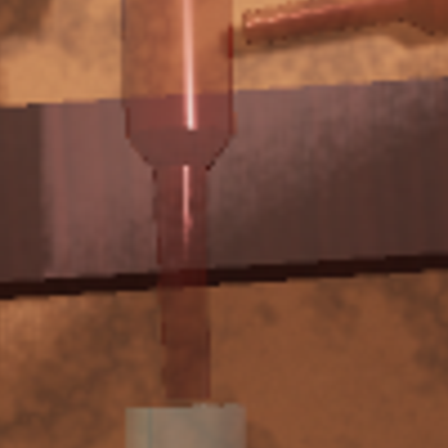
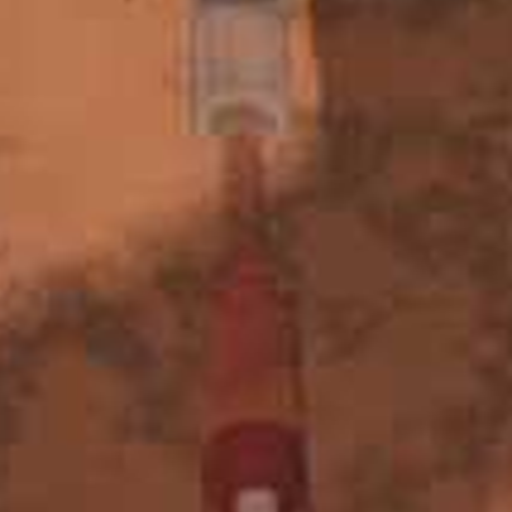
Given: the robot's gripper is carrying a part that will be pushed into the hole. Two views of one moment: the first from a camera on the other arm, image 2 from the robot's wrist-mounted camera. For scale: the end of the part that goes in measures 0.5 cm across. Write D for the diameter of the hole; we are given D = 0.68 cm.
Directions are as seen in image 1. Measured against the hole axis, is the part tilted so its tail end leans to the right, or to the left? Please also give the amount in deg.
1° left
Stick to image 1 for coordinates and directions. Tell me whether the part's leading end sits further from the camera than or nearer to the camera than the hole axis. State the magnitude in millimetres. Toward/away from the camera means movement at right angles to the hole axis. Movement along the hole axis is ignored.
2 mm further
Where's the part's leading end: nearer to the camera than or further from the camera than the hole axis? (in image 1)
Further
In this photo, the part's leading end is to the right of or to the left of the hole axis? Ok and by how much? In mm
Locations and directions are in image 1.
0 mm
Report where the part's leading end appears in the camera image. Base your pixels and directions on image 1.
(187, 398)
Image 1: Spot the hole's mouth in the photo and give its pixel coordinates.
(185, 407)
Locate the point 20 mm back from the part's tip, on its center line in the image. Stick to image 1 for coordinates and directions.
(181, 174)
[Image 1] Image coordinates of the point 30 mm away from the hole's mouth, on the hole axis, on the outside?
(179, 62)
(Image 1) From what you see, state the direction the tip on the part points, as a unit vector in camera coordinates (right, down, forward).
[0.03, 1.00, 0.08]
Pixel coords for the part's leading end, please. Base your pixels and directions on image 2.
(241, 147)
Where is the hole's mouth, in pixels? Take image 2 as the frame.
(242, 125)
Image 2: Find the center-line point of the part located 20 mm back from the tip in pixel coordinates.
(247, 291)
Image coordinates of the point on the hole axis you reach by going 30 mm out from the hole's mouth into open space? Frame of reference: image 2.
(247, 348)
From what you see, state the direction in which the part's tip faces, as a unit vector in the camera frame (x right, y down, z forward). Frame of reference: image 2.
[-0.04, -0.80, 0.60]
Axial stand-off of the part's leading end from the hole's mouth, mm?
1 mm
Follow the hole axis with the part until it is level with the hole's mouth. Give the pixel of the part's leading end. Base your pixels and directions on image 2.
(241, 142)
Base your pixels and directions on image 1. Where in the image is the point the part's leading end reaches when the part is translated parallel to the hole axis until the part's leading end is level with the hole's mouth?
(187, 406)
